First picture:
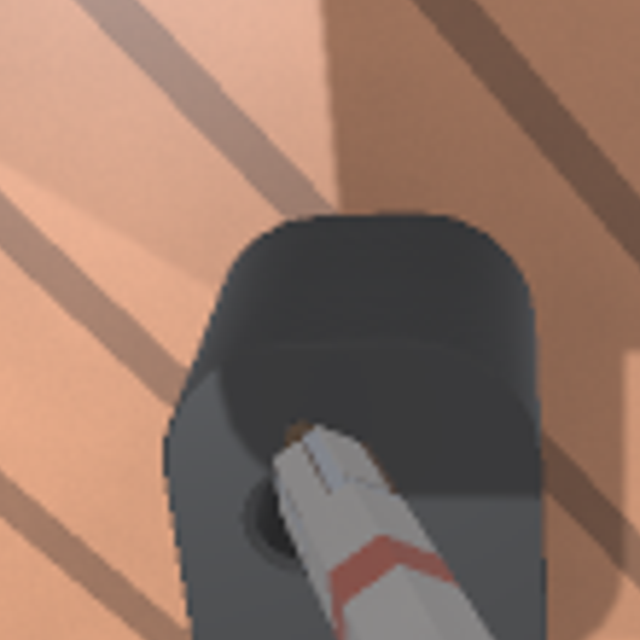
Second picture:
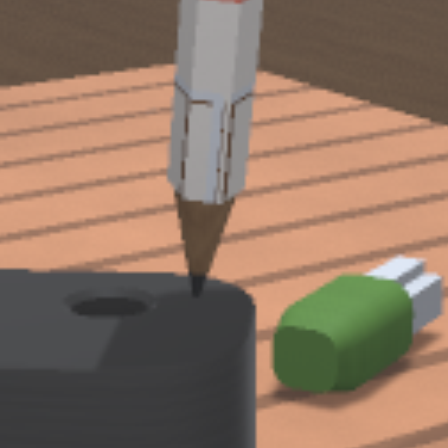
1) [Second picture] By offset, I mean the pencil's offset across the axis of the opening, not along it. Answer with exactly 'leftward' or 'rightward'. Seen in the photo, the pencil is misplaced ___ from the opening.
rightward
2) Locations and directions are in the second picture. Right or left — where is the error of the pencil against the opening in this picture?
Right
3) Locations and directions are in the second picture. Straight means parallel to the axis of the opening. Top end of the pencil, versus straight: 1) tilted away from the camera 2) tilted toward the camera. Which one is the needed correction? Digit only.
1
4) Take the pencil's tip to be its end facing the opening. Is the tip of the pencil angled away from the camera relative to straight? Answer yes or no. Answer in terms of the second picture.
yes
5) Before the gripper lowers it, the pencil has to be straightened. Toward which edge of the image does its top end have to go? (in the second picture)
Left
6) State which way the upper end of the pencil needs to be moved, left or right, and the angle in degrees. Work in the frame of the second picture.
Left, 4.3 degrees
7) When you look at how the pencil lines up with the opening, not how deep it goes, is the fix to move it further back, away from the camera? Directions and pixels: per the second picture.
Yes
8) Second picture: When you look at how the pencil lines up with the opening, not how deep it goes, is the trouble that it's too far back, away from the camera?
No
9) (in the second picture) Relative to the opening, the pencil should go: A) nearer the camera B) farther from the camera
B
